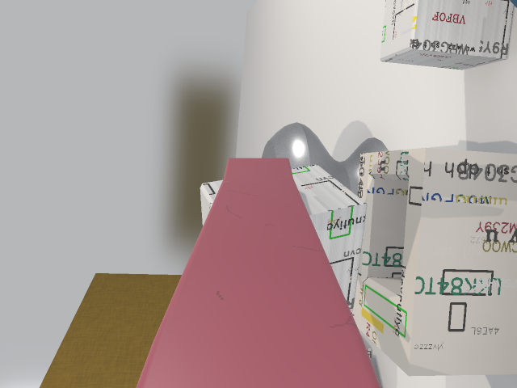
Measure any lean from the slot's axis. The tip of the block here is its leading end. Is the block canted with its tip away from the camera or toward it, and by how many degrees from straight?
Tip away from the camera, 9°
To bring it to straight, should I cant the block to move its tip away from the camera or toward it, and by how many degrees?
Tip toward the camera, 9°
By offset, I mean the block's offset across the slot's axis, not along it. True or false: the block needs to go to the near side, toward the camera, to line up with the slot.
False
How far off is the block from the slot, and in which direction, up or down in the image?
2 mm down
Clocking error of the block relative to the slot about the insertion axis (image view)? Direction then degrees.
CW 23 deg
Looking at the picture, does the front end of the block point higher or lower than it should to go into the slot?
higher
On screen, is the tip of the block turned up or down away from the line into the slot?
up
